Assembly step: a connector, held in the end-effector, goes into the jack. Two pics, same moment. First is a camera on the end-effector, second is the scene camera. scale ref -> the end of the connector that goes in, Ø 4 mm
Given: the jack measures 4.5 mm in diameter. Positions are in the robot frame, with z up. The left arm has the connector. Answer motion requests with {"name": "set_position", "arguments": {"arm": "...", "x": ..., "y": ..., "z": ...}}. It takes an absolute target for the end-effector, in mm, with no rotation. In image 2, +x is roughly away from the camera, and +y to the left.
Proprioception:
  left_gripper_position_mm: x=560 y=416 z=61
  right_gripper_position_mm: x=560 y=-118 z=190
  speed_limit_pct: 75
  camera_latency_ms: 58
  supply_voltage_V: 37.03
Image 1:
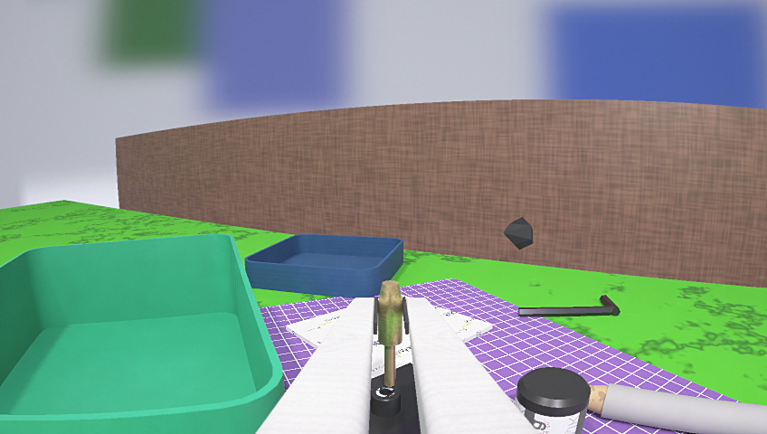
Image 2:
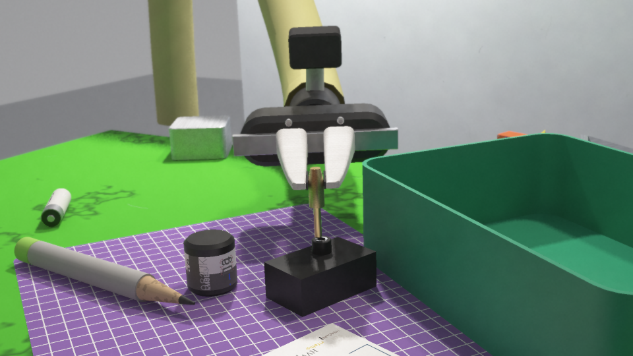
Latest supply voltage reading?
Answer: 37.03 V
